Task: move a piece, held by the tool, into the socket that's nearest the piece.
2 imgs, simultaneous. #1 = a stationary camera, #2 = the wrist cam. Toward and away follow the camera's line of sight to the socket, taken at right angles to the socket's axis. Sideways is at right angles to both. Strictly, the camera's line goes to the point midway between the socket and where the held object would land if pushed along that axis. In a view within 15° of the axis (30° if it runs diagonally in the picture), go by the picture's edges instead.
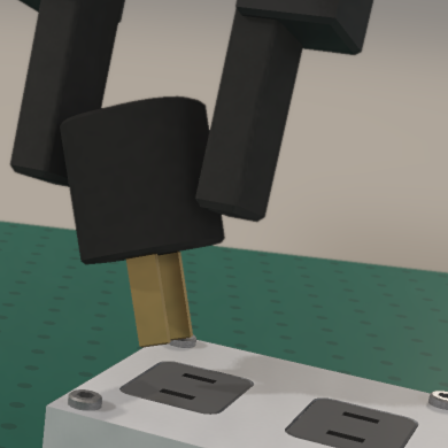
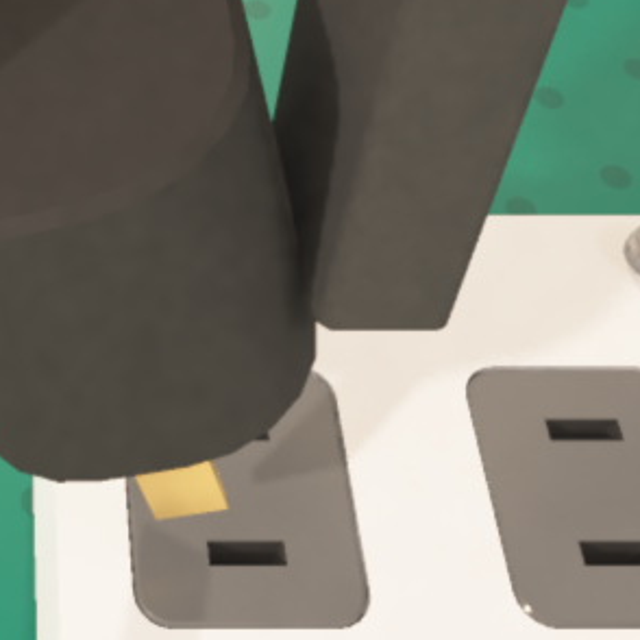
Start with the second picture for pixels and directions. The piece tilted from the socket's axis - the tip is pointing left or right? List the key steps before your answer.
Tip at (185, 447)
30 mm back along its center line: (96, 235)
If it were straight, that would be at (245, 263)
The difference has a component of 151.6 px left
At about 13.96 px/mm, that's 151.6 / 13.96 = 10.9 mm
Its upper end leans asin(10.9 / 30) = 21° that way, so its tip points right
Answer: right
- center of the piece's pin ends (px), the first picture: (167, 342)
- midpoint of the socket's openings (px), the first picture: (188, 386)
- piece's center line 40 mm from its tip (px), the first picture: (137, 148)
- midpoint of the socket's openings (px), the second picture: (239, 489)
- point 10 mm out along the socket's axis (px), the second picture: (258, 444)
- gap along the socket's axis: 7.9 mm
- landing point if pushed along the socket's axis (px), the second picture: (174, 482)
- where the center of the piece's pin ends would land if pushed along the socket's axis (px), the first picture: (162, 378)
